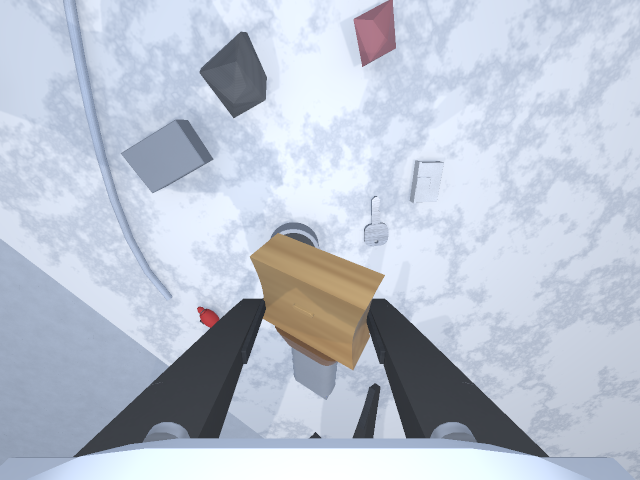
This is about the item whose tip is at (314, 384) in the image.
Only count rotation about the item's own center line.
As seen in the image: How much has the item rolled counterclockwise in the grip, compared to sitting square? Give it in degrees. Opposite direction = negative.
-31
